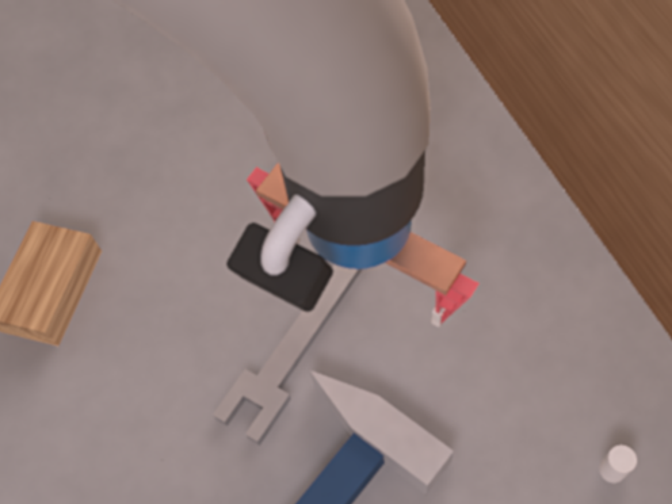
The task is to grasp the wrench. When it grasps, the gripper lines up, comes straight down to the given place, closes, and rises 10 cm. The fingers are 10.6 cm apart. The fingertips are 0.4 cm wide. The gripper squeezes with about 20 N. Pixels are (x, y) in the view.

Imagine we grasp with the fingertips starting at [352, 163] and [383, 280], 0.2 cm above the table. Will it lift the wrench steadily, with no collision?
No
